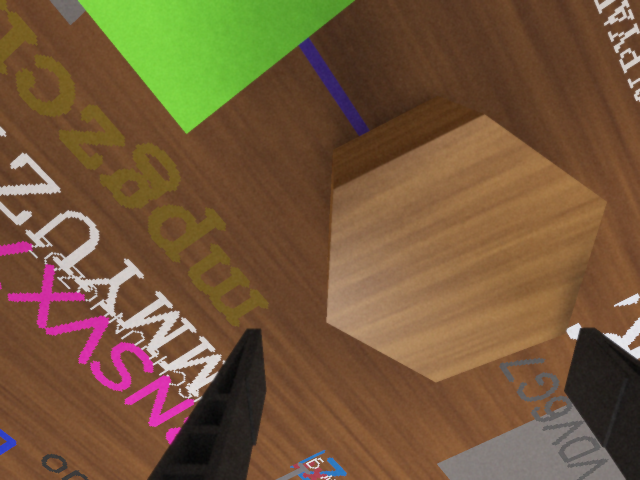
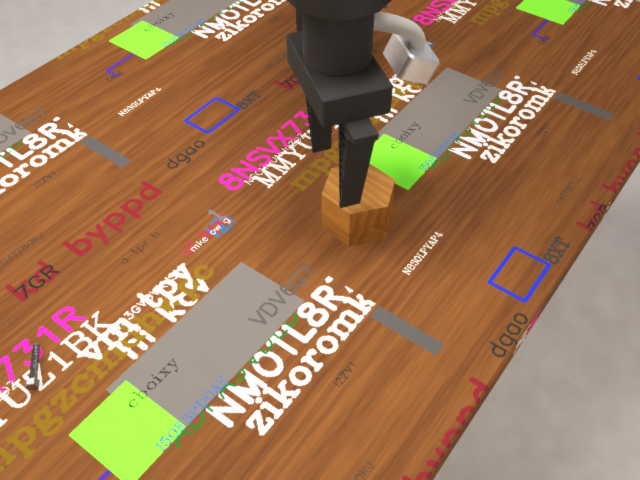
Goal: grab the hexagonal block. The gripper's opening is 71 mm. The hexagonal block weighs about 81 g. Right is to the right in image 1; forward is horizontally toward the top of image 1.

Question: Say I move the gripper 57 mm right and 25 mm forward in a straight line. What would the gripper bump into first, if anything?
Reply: Nothing
